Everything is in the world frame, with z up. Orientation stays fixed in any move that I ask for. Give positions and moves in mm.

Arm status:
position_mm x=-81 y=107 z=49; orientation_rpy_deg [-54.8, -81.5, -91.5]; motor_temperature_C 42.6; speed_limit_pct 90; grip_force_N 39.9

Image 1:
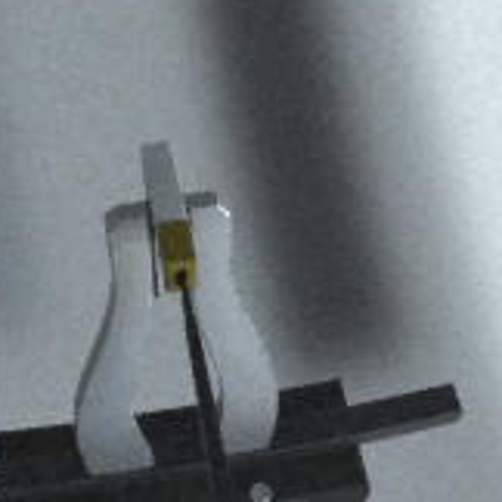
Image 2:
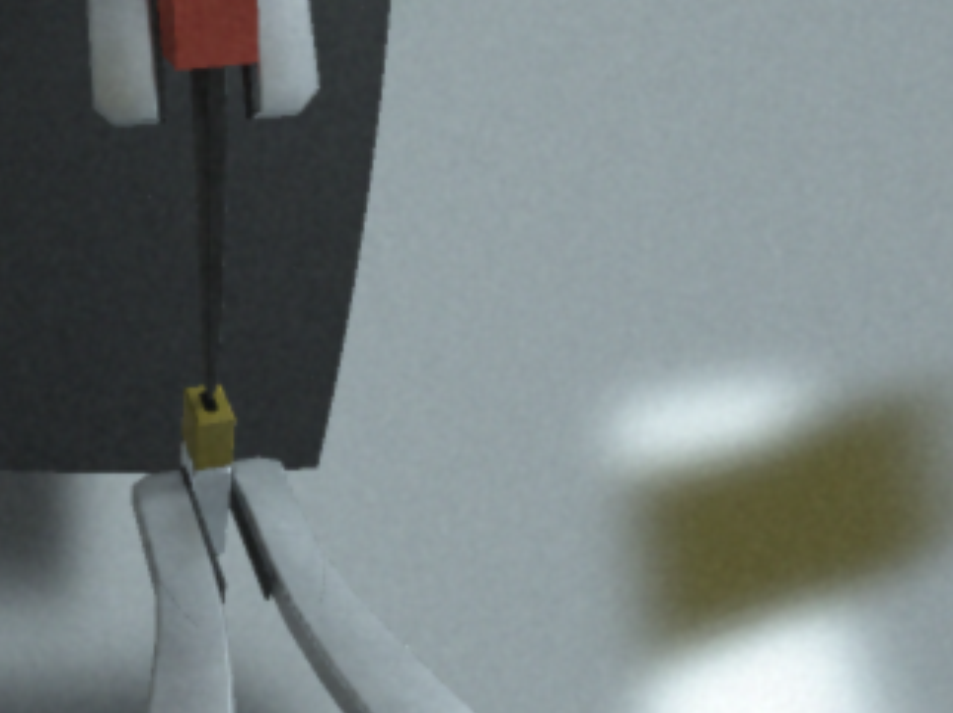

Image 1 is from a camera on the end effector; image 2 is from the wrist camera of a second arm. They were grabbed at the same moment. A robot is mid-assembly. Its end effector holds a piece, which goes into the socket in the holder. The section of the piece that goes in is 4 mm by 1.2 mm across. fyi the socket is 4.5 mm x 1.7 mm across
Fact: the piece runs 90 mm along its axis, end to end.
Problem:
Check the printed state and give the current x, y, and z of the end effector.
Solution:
x=-81 y=107 z=49

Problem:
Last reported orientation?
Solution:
[-54.8, -81.5, -91.5]
